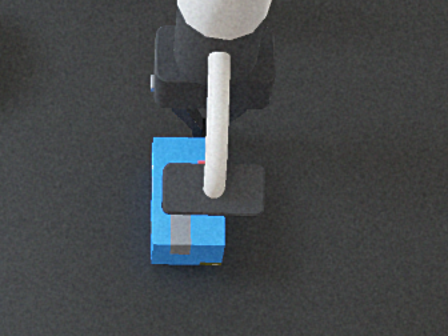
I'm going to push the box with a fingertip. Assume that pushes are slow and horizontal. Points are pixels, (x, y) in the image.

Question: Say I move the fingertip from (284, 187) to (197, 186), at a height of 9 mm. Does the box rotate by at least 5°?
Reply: Yes
